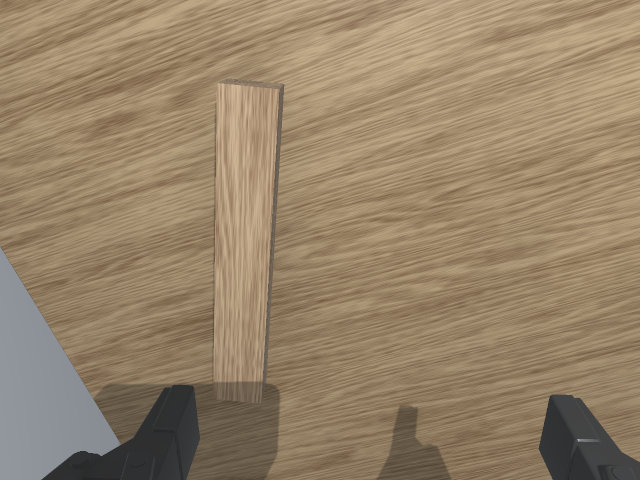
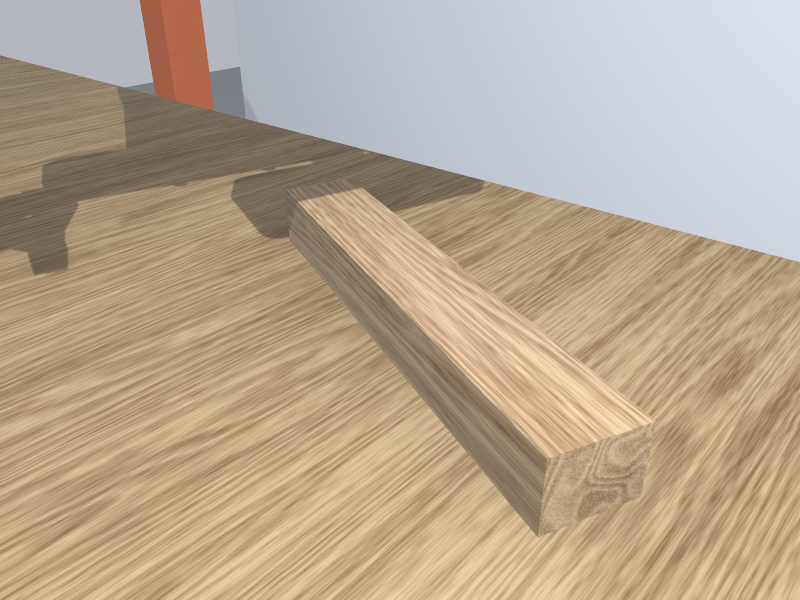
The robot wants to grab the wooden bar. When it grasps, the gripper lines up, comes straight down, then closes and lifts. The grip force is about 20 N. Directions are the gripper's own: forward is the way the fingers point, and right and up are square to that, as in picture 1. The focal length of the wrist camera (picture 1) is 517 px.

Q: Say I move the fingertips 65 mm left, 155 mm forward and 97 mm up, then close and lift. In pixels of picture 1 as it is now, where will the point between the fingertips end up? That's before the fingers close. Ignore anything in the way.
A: (236, 60)

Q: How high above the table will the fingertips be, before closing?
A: 9 mm

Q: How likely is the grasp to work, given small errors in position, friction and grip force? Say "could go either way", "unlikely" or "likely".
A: unlikely

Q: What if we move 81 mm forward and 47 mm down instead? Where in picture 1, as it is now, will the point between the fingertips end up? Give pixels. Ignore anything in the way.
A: (357, 377)

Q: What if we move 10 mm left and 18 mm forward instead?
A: (338, 380)

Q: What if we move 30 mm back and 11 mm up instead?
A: (375, 466)

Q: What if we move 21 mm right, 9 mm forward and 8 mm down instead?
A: (429, 418)

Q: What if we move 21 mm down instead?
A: (366, 468)

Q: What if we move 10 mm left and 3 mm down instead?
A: (336, 423)

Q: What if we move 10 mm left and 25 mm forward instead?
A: (338, 368)

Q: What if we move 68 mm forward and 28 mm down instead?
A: (359, 361)
